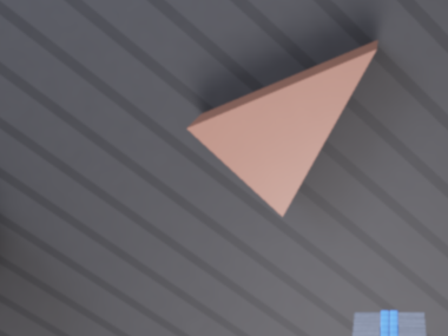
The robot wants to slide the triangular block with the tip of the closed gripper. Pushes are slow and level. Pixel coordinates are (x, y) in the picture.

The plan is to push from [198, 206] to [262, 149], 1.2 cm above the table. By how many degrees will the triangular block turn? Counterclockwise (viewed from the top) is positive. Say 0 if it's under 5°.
0
